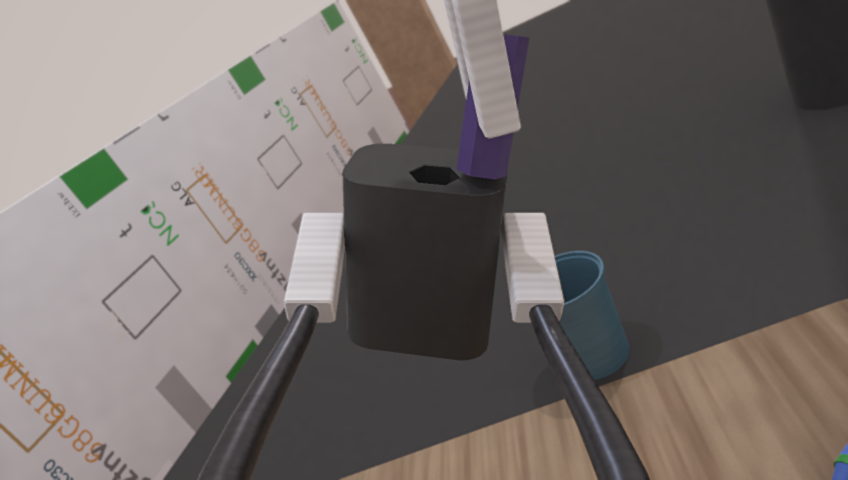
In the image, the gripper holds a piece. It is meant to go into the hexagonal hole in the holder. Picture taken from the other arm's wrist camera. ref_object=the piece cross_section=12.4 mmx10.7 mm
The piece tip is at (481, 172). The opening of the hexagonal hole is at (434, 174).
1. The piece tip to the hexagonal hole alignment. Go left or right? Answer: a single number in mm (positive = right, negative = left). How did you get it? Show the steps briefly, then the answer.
Tip at (481, 172), hexagonal hole at (434, 174)
Gap along the axis ≈ 1.4 mm
Pushed straight in, it lands at (480, 177)
Its miss has a component of 46.1 px right
Scale that way ≈ 4.04 px/mm
Offset = 46.1 / 4.04 = 11.4 mm
Answer: -11.4

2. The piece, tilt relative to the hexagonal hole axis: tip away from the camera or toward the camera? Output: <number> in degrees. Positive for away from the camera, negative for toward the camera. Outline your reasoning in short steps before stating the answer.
If it were straight, the piece would be seen about 67° from end-on
It's seen about 78° from end-on
Its tail end leans 78 - 67 = 11° away from the camera, so its tip points toward the camera
Answer: -11

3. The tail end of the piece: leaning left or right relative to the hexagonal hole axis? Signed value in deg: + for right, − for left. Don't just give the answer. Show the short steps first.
Tip at (481, 172)
10 mm back along its center line: (487, 132)
If it were straight, that would be at (484, 134)
The difference has a component of 3.0 px right
At about 4.19 px/mm, that's 3.0 / 4.19 = 0.7 mm
Its tail end leans asin(0.7 / 10) = 4° that way, so its tip points left
Answer: +4

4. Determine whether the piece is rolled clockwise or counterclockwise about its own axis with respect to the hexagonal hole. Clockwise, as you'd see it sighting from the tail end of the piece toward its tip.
Counterclockwise
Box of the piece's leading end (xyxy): [457, 166, 504, 178]
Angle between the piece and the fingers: 23 degrees
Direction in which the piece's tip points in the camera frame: [-0.12, 0.94, 0.32]
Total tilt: 12 degrees
